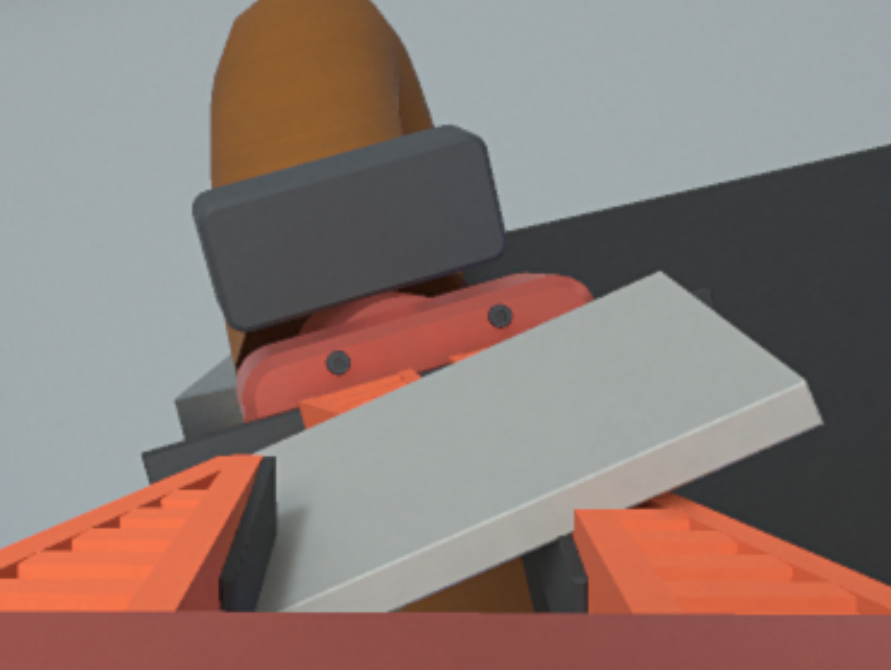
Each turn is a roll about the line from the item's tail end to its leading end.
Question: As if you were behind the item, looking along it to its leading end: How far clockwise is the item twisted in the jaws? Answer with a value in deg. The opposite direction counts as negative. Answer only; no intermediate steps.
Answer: -25

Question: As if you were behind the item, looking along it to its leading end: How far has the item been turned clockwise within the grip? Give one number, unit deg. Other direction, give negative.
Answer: -25
